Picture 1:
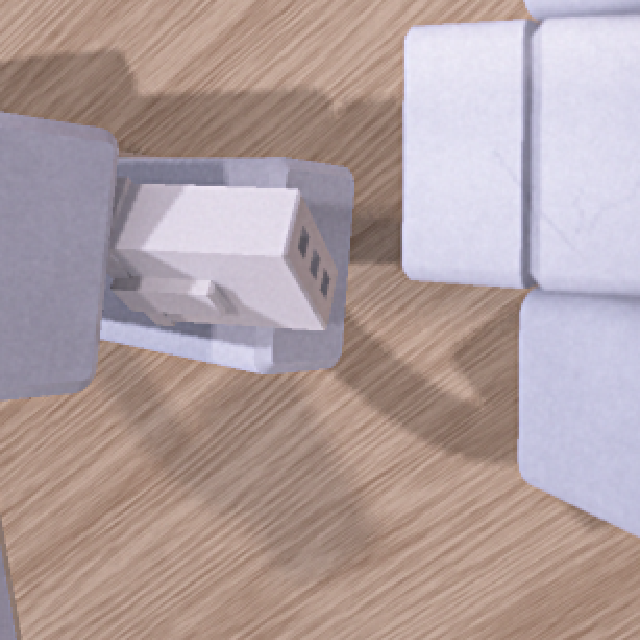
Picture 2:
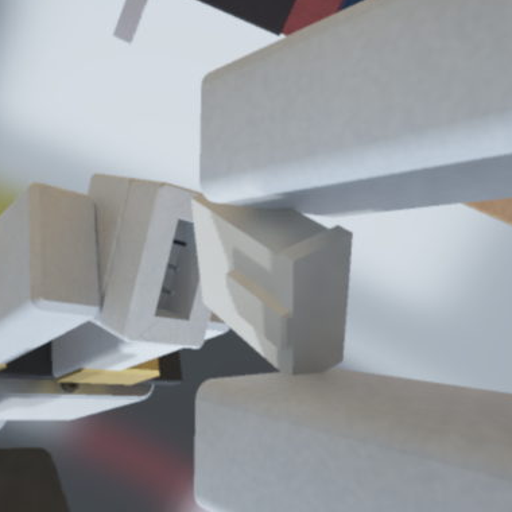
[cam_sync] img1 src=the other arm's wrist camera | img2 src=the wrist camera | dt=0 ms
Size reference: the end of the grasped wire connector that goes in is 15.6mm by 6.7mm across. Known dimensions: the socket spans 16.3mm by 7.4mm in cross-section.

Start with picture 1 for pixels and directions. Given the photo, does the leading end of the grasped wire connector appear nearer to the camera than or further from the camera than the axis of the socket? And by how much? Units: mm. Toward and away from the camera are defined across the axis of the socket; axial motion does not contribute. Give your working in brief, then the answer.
Picture 1: leading end at (314, 264), socket at (475, 153)
Picture 2: leading end at (218, 242), socket at (183, 270)
Let g be the gap along the axis, d the offset away from picture 1's camera, and s the offset downward in picture 1
s ≈ 9.9 mm
In picture 1 it looks 14.9 mm out along the axis: 0.93 g - 0.38 d + 0.03 s = 14.9
In picture 2 it looks -4.7 mm across the axis (down is positive): -0.98 d + 0.18 s = -4.7
Solving: g = 18.4 mm, d = 6.6 mm
So: Further, 6.6 mm

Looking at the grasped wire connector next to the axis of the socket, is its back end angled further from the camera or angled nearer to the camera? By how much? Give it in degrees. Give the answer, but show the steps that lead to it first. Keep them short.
Leading end at (314, 264)
10 mm back along its center line: (214, 259)
If it were straight, that would be at (228, 257)
The difference has a component of 16.9 px nearer to the camera
At about 6.55 px/mm, that's 16.9 / 6.55 = 2.6 mm
Its back end leans asin(2.6 / 10) = 15° that way, so its leading end points further from the camera
So: Nearer, 15°

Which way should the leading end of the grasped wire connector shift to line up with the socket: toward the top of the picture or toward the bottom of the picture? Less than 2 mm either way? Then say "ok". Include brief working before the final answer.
Leading end at (314, 264), socket at (475, 153)
Gap along the axis ≈ 18.5 mm
Pushed straight in, it lands at (500, 277)
Its miss has a component of 122.2 px toward the bottom of the picture
Scale that way ≈ 12.31 px/mm
Offset = 122.2 / 12.31 = 9.9 mm
So: Up

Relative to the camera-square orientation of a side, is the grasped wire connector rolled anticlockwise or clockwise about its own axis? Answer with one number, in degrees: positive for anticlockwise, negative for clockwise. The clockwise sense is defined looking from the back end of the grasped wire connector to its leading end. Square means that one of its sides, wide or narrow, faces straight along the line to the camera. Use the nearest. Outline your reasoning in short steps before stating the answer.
Across its leading end, its midline runs from (307, 296) to (321, 232)
Square to the camera, that would run from (312, 300) to (317, 228)
So it's rolled about 27° anticlockwise
So: 27

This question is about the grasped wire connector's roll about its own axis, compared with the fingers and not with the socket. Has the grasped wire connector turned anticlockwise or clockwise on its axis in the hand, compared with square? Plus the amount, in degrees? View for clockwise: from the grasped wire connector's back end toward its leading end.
Anticlockwise, 27°

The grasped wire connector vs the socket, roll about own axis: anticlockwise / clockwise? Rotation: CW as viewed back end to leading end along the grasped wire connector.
Anticlockwise
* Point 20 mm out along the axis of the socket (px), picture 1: (265, 152)
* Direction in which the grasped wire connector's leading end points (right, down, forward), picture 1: [0.98, 0.03, -0.18]
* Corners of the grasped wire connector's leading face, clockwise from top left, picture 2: (189, 197), (237, 177), (243, 282), (201, 301)
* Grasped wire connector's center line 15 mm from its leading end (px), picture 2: (298, 300)
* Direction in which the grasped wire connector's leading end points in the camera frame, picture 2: [-0.47, -0.48, 0.74]
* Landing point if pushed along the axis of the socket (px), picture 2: (140, 223)
